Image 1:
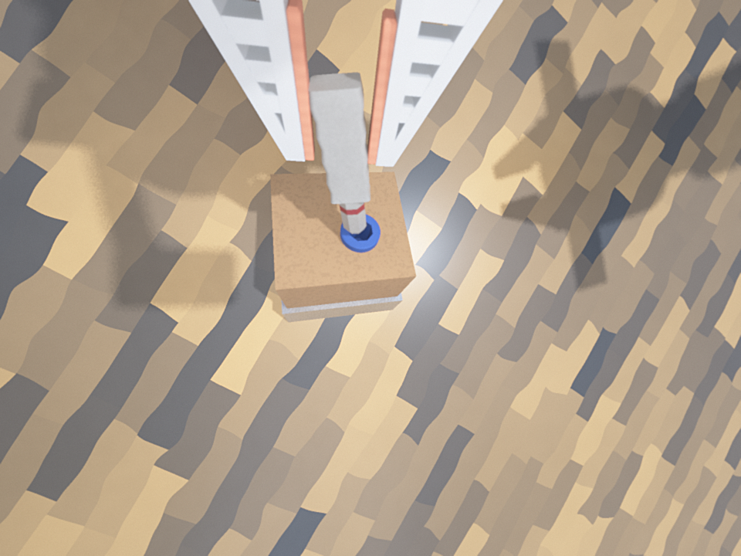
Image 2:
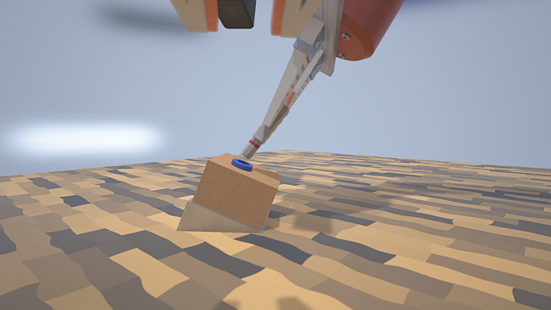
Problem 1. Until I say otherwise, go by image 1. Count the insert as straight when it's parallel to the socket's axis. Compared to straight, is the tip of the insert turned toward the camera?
Yes

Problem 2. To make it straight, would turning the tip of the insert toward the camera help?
No

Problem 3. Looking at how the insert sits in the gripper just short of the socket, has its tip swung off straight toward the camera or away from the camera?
Its tip has swung 12° toward the camera.

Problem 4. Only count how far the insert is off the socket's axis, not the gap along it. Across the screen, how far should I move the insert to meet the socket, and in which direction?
2.0 mm to the right

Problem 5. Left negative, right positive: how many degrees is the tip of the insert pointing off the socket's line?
14°

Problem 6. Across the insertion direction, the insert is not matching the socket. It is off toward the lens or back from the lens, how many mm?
Toward the lens, 1.5 mm.

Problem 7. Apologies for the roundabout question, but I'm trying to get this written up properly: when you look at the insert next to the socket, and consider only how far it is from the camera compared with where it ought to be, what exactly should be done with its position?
Move it farther from the camera
